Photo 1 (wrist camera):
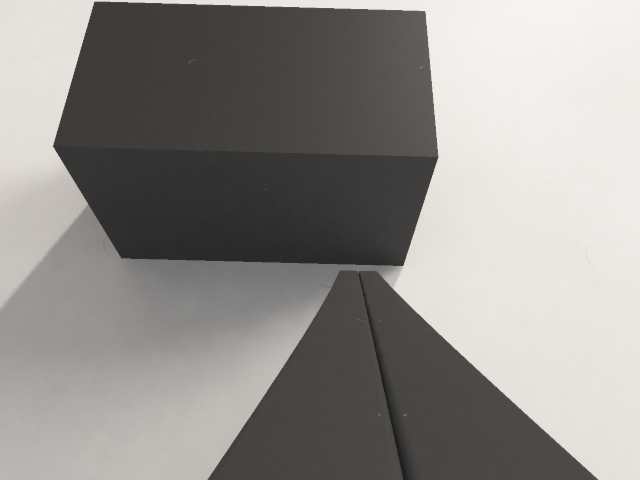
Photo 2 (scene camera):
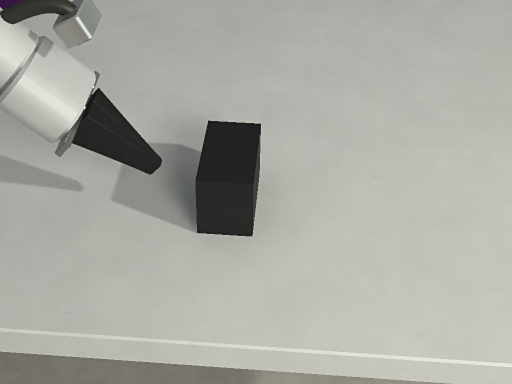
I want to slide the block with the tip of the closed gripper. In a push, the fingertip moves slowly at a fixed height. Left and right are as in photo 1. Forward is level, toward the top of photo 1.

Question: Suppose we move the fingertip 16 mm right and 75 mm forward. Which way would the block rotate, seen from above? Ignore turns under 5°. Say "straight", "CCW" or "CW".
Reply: CCW
